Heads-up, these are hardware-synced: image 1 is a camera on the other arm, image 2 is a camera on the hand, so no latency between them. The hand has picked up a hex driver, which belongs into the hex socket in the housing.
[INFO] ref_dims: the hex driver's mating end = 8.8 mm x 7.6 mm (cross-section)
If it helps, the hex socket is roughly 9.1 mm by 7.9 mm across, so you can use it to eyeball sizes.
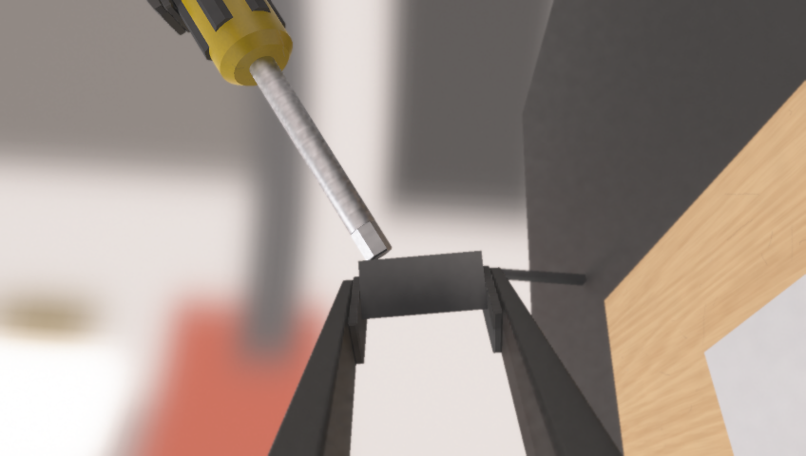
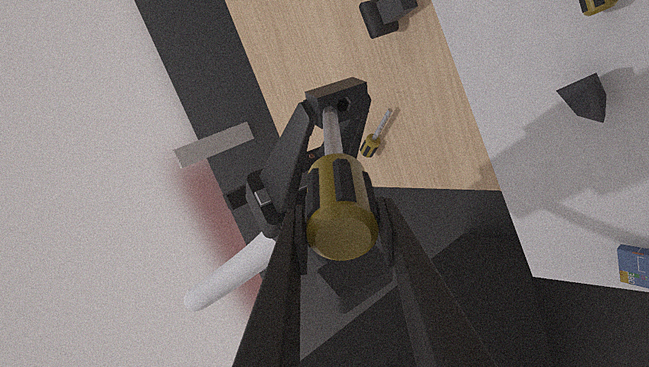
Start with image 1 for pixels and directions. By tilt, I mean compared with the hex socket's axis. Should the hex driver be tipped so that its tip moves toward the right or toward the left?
Its tip should move toward the left.

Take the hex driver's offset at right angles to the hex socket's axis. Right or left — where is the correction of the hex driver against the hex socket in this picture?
Right

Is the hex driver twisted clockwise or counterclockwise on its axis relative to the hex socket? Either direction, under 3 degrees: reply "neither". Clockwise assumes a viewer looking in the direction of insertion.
Counterclockwise

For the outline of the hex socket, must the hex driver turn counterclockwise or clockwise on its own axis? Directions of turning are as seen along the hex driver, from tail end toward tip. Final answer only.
Clockwise

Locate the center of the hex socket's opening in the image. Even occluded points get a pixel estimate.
(417, 259)

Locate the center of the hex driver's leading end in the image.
(380, 256)

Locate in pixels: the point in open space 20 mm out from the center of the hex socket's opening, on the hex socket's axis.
(412, 194)

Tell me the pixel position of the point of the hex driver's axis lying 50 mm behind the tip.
(296, 121)

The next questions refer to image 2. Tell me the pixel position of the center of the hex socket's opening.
(343, 105)

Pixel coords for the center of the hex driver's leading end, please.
(329, 112)

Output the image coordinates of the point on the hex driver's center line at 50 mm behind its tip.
(333, 151)

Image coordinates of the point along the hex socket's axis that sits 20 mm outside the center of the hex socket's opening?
(362, 114)

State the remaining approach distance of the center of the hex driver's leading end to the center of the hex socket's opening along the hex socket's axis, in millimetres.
1.9 mm

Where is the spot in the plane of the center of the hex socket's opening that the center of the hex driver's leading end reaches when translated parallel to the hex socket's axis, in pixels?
(327, 111)

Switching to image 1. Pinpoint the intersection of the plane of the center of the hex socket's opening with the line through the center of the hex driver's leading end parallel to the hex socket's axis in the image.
(381, 262)

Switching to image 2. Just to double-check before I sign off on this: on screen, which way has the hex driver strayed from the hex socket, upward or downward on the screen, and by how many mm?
Downward, 7.3 mm

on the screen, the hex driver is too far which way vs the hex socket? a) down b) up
a
